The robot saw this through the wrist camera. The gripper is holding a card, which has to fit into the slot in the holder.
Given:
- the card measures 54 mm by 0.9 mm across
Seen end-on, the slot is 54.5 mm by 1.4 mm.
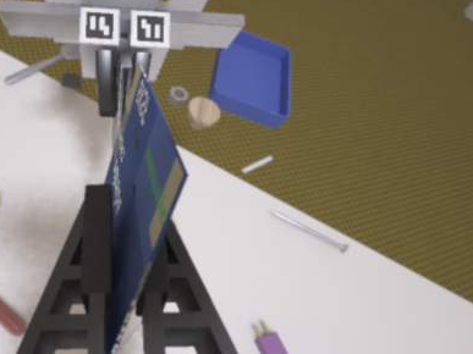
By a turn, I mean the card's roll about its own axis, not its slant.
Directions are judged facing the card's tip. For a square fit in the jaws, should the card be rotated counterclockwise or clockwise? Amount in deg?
clockwise, 15.6 deg
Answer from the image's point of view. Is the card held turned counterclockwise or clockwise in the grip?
clockwise
